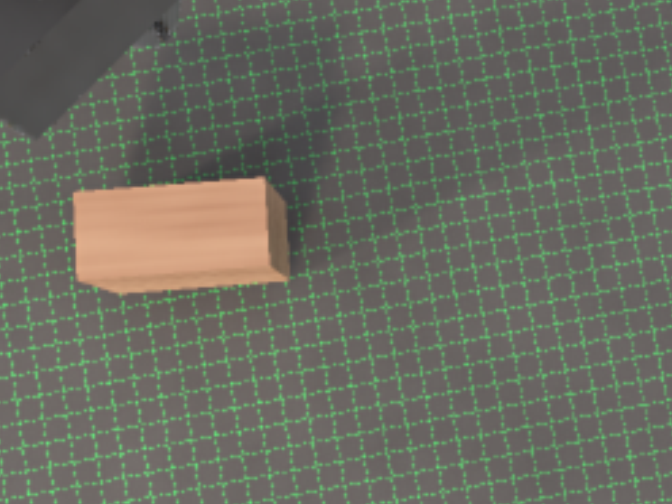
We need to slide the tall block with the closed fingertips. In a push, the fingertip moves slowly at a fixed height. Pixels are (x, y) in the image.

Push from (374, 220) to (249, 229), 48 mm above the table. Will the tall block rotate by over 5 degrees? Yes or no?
No
